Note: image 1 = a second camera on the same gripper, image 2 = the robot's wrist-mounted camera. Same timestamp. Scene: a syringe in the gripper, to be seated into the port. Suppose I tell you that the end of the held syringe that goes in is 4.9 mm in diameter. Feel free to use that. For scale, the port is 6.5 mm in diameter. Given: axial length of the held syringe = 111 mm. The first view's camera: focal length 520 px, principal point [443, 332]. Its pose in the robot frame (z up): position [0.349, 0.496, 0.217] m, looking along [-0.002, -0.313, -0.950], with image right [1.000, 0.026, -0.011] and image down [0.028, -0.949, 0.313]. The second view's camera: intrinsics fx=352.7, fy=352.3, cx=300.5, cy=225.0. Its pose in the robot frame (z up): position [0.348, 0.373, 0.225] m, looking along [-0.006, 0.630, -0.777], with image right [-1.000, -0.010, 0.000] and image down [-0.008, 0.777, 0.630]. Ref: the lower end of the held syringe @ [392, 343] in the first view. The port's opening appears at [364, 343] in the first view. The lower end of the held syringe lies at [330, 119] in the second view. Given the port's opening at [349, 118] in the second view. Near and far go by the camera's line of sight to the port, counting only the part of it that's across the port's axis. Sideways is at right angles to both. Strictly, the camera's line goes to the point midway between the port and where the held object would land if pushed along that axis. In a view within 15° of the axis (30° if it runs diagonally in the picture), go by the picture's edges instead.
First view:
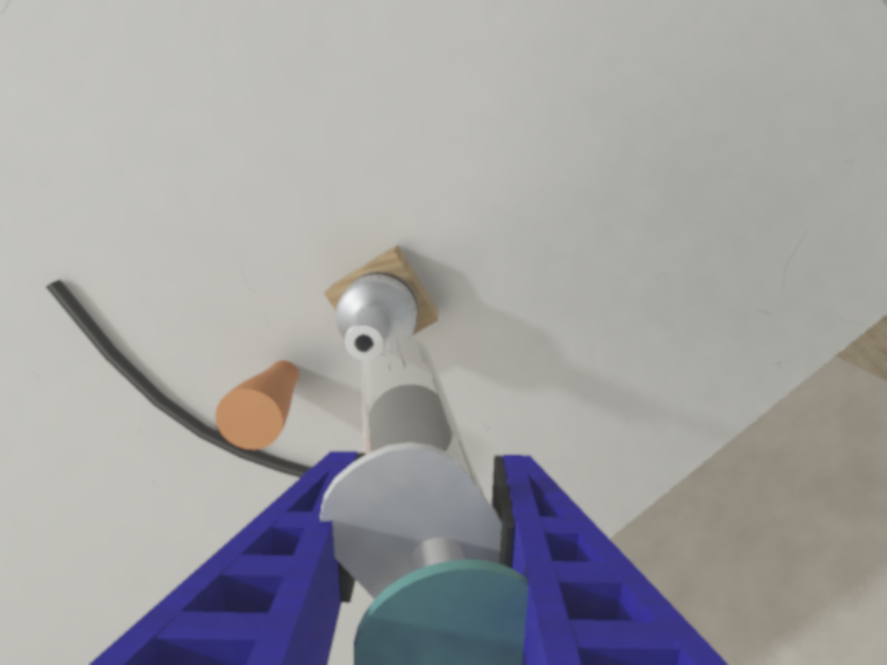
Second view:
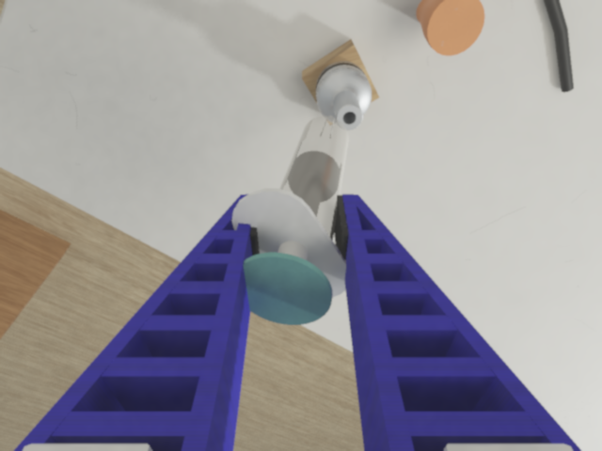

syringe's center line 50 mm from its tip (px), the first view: [407, 416]
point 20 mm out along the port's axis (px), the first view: [353, 366]
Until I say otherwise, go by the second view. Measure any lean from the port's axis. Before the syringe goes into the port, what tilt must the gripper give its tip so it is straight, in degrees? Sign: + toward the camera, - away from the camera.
+3°
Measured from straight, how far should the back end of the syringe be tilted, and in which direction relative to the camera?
3°, away from the camera
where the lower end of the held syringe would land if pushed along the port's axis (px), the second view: [330, 118]
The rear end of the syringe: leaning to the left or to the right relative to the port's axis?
left
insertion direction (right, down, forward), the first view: [0.01, -0.31, 0.95]
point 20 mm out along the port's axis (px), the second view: [354, 135]
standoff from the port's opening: 0.5 mm
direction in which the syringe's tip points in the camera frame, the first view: [-0.16, -0.32, 0.93]
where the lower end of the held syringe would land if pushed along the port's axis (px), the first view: [392, 342]
